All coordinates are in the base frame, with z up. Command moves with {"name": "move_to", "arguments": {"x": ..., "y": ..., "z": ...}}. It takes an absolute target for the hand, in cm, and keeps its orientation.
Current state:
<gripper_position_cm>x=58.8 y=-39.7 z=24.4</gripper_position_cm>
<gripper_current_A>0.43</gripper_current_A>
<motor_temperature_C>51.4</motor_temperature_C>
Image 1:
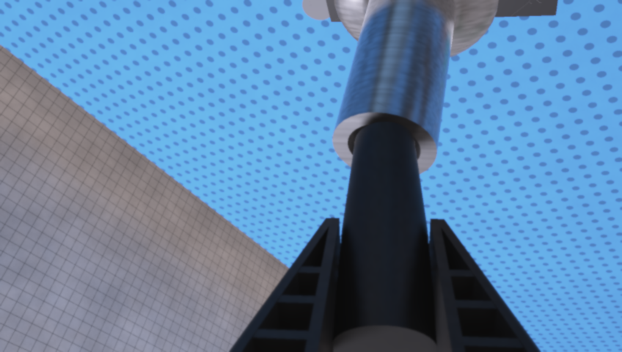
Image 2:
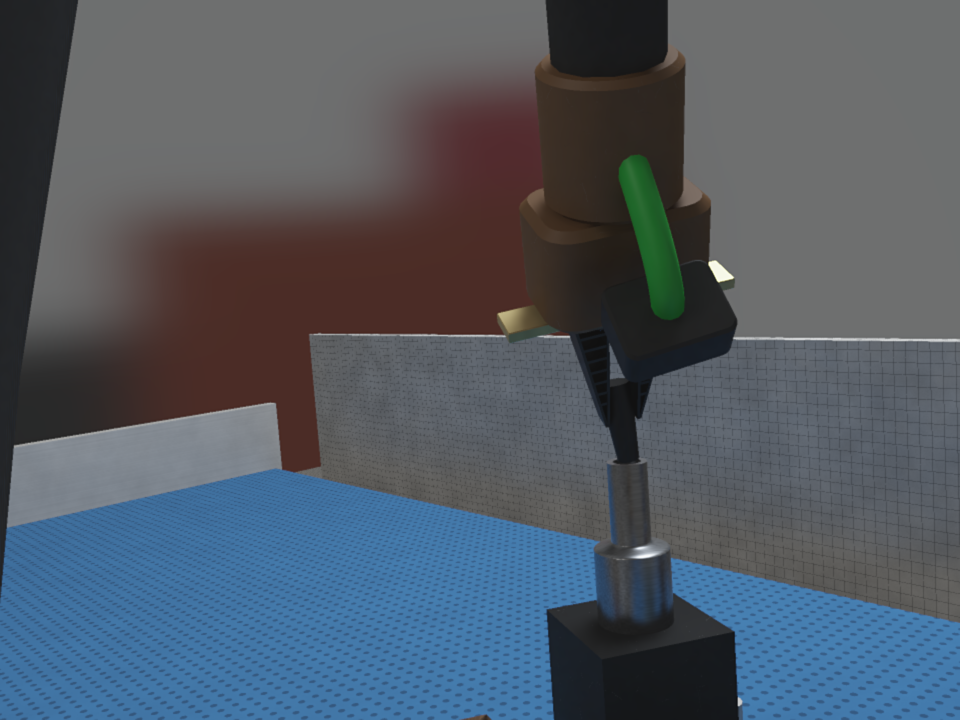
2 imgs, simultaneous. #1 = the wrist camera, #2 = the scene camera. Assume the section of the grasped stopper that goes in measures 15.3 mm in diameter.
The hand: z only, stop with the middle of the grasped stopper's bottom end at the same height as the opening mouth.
{"name": "move_to", "arguments": {"x": 58.8, "y": -39.7, "z": 24.2}}
